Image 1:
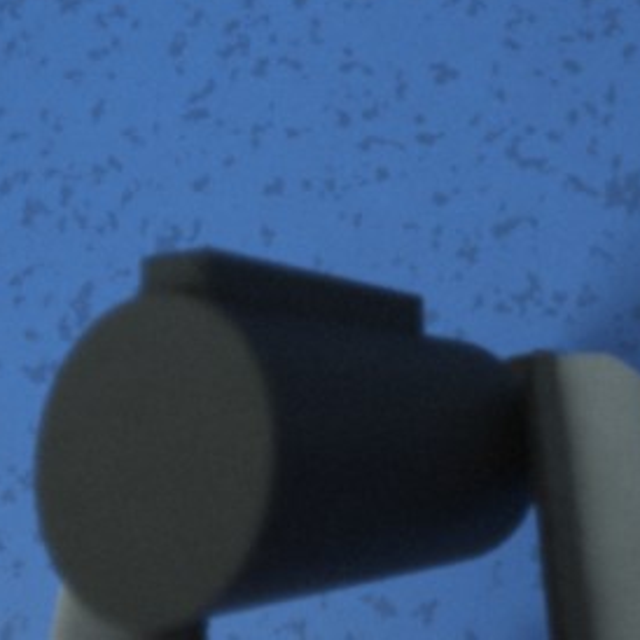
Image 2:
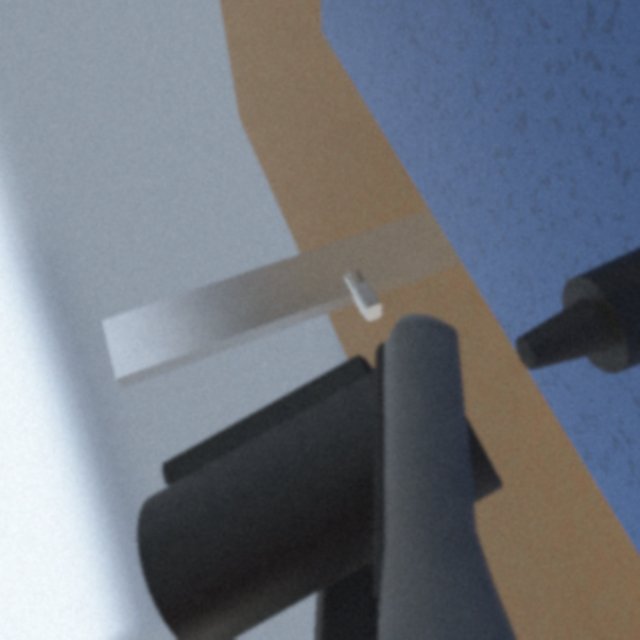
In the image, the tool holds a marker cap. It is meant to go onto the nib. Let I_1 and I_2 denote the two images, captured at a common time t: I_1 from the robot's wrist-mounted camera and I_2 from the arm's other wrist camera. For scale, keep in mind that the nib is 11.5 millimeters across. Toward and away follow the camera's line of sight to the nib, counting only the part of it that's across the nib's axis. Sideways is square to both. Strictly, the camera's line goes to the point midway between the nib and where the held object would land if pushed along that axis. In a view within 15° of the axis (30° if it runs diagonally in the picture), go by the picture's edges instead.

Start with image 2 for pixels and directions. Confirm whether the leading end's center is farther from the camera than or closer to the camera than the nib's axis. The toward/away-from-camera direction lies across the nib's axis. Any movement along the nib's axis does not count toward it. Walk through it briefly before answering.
Leading end at (463, 412), nib at (524, 353)
Gap along the axis ≈ 7.1 mm
Pushed straight on, it lands at (525, 385)
Its miss has a component of 13.0 px farther from the camera
Scale that way ≈ 3.91 px/mm
Offset = 13.0 / 3.91 = 3.3 mm
Answer: farther
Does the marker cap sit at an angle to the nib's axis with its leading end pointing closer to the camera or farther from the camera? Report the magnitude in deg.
closer, 17°
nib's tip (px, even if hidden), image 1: (511, 425)
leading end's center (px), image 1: (446, 446)
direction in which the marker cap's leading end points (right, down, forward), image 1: [0.52, 0.28, 0.81]
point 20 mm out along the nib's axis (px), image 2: (334, 434)
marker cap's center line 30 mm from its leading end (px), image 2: (194, 562)
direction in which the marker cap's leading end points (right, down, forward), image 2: [0.87, -0.48, 0.02]
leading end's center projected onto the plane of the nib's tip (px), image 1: (460, 445)
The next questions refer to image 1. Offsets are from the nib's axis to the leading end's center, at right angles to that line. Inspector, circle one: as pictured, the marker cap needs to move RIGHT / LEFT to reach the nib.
Right
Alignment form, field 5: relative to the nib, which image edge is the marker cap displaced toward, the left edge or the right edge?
Left edge
